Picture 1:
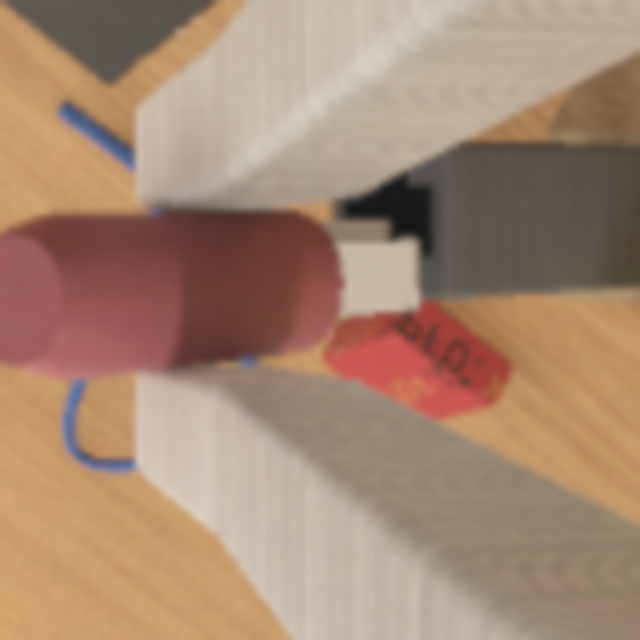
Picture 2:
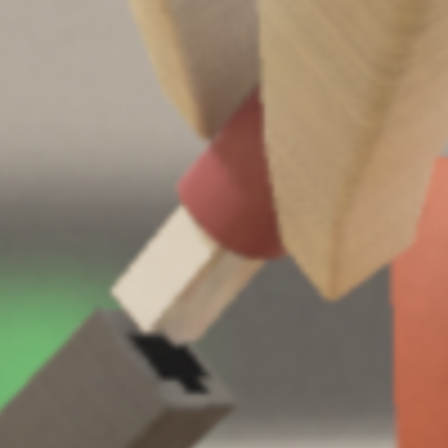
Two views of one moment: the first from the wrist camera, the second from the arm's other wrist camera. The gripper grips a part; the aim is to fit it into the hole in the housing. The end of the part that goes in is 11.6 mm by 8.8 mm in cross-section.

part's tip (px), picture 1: (369, 275)
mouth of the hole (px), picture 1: (386, 220)
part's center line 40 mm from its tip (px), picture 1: (91, 294)
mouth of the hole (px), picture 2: (170, 356)
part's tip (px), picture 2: (156, 308)
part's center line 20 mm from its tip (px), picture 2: (256, 190)
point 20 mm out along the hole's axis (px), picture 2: (283, 240)
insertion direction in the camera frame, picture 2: [-0.70, 0.68, 0.23]
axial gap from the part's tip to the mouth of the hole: 2.4 mm
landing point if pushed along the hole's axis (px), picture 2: (143, 322)
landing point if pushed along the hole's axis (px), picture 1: (386, 274)
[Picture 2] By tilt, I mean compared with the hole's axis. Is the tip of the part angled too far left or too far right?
Too far right
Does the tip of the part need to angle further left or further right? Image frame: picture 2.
Further left
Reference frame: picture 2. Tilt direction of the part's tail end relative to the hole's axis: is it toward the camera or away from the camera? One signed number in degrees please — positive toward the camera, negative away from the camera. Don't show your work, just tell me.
8
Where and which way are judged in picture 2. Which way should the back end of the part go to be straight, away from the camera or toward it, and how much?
Away from the camera, 8 degrees.
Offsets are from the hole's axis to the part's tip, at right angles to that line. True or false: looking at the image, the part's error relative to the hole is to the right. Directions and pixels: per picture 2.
False
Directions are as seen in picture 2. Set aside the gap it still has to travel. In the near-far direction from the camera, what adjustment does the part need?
Move it nearer the camera.
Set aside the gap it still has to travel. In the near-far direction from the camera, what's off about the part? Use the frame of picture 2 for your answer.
It's too far from the camera.
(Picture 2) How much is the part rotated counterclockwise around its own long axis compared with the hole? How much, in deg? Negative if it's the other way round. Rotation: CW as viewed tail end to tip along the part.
2
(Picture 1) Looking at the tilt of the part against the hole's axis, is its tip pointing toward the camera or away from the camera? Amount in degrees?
away, 8°
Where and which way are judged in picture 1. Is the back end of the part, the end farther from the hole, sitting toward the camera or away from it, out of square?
Toward the camera
